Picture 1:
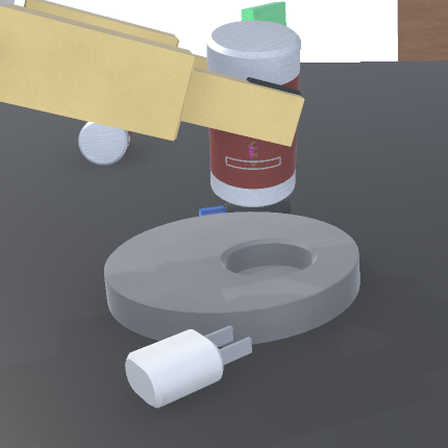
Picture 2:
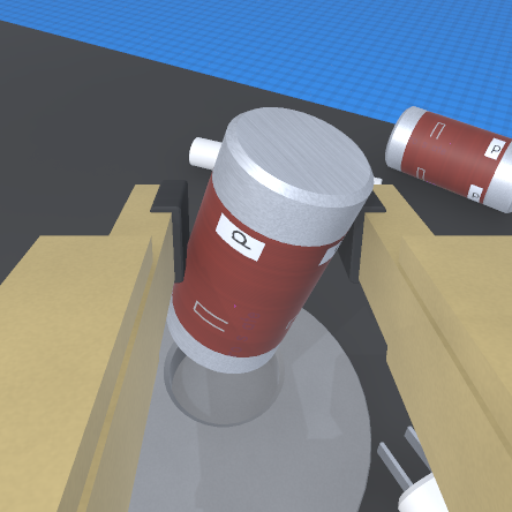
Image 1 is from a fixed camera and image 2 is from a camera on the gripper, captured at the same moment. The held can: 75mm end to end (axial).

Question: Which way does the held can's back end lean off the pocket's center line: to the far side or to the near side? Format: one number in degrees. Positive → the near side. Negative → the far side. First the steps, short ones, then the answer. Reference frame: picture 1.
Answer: If it were straight, the held can would be seen about 73° from end-on
It's seen about 57° from end-on
Its back end leans 73 - 57 = 16° to the near side, so its lower end points to the far side
=> 16
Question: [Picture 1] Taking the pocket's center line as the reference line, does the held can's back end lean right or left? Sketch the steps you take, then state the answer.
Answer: Lower end at (252, 185)
50 mm back along its center line: (253, 89)
If it were straight, that would be at (246, 79)
The difference has a component of 6.7 px right
At about 2.26 px/mm, that's 6.7 / 2.26 = 3.0 mm
Its back end leans asin(3.0 / 50) = 3° that way, so its lower end points left
=> Right
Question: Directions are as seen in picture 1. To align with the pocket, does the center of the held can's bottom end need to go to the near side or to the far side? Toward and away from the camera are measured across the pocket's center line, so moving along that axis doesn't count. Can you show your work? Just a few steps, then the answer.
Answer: Picture 1: lower end at (252, 185), pocket at (268, 256)
Picture 2: lower end at (222, 322), pocket at (224, 366)
Let g be the gap along the axis, d the offset away from picture 1's camera, and s the offset to the right in picture 1
s ≈ -5.5 mm
In picture 1 it looks 33.1 mm out along the axis: 0.92 g + 0.39 d = 33.1
In picture 2 it looks -0.2 mm across the axis (right is positive): -0.98 d + 0.21 s = -0.2
Solving: g = 36.4 mm, d = -1.0 mm
=> Far side
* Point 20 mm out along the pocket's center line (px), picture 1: (266, 217)
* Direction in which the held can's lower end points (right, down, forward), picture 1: [-0.01, 0.86, 0.51]
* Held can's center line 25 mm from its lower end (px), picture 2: (244, 275)
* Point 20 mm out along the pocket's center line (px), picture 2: (223, 336)
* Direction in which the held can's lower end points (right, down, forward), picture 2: [-0.29, 0.75, 0.60]
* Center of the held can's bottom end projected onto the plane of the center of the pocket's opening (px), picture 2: (224, 380)
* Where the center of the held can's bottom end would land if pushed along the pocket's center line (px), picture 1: (257, 257)
